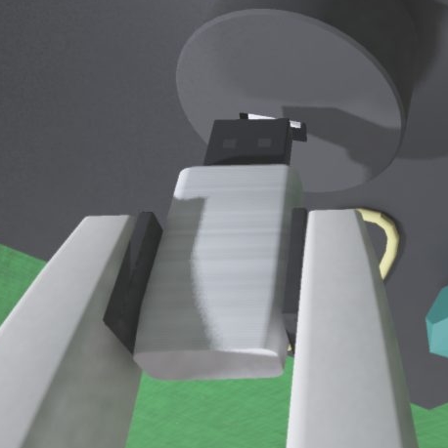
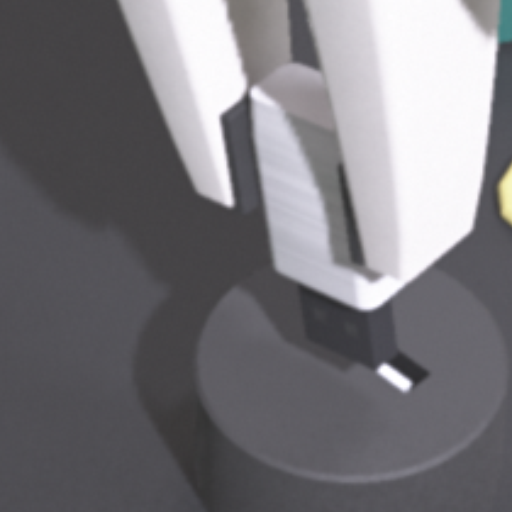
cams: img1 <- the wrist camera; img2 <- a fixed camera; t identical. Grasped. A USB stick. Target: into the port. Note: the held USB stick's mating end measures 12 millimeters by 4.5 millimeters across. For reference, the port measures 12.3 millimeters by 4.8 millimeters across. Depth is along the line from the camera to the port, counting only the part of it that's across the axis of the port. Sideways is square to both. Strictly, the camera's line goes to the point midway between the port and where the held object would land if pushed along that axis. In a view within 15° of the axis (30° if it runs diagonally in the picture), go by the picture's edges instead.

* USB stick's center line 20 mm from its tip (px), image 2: x=334, y=223
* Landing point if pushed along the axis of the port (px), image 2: x=350, y=386
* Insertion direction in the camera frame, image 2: [0.03, 0.66, 0.75]
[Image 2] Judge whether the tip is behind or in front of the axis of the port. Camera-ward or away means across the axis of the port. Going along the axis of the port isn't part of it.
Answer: In front
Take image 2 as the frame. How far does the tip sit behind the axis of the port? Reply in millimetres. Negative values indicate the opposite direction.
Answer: -5.1
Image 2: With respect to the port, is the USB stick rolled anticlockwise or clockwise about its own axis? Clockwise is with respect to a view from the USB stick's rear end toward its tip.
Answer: Anticlockwise
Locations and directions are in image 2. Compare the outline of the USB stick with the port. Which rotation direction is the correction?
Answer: Clockwise
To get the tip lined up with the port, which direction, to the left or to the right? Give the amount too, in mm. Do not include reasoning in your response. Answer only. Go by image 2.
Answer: 4.3 mm right
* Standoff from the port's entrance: 7.6 mm
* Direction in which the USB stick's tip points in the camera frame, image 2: [0.16, 0.76, 0.64]
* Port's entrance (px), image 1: x=273, y=127
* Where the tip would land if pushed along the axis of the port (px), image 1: x=268, y=98
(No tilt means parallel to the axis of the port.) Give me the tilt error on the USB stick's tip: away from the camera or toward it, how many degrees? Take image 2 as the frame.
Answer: Toward the camera, 8°
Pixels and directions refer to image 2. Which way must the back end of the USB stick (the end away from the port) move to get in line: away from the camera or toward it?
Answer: Toward it
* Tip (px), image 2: x=352, y=346
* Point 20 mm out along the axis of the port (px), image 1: x=235, y=212
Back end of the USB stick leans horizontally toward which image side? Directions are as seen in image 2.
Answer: Left
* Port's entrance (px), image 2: x=384, y=358
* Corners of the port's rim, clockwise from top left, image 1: x=238, y=112, x=306, y=123, x=307, y=142, x=242, y=131
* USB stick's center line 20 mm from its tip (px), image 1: x=236, y=228
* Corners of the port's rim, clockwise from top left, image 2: x=337, y=343, x=363, y=324, x=432, y=373, x=406, y=393
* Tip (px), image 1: x=254, y=128
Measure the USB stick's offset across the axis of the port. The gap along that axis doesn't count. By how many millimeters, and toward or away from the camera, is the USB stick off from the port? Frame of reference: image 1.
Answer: 6.0 mm toward the camera.
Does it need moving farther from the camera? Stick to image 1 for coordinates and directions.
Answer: Yes.
